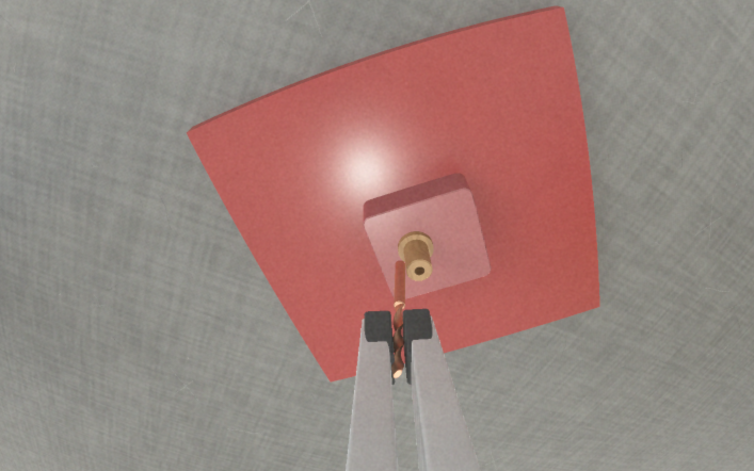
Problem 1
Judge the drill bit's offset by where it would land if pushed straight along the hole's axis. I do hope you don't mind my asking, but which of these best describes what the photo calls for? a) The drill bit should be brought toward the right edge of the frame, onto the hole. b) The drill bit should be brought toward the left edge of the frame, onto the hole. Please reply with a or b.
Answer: a

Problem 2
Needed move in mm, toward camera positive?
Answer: -4.7 mm

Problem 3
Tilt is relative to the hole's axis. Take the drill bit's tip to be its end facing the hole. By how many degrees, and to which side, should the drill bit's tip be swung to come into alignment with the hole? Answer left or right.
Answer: 4.5 degrees, left
